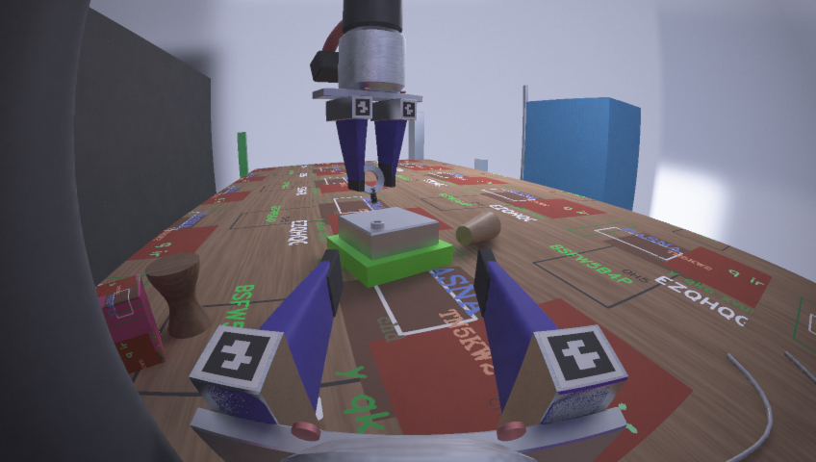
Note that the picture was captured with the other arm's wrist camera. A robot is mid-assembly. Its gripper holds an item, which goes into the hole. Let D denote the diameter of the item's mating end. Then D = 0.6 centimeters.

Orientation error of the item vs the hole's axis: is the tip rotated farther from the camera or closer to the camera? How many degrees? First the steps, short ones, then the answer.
If it were straight, the item would be seen about 78° from end-on
It's seen about 96° from end-on
Its tail end leans 96 - 78 = 18° farther from the camera, so its tip points closer to the camera
Answer: closer, 18°
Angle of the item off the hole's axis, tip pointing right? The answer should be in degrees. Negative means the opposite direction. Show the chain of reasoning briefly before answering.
Tip at [375, 204]
30 mm back along its center line: [367, 169]
If it were straight, that would be at [374, 167]
The difference has a component of 6.8 px left
At about 1.22 px/mm, that's 6.8 / 1.22 = 5.6 mm
Its tail end leans asin(5.6 / 30) = 11° that way, so its tip points right
Answer: 11
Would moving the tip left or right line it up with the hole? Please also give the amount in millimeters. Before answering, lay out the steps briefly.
Tip at [375, 204], hole at [377, 221]
Gap along the axis ≈ 15.4 mm
Pushed straight in, it lands at [375, 222]
Its miss has a component of 1.7 px left
Scale that way ≈ 1.2 px/mm
Offset = 1.7 / 1.2 = 1.4 mm
Answer: right, 1.4 mm
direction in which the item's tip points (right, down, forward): [0.22, 0.98, 0.01]
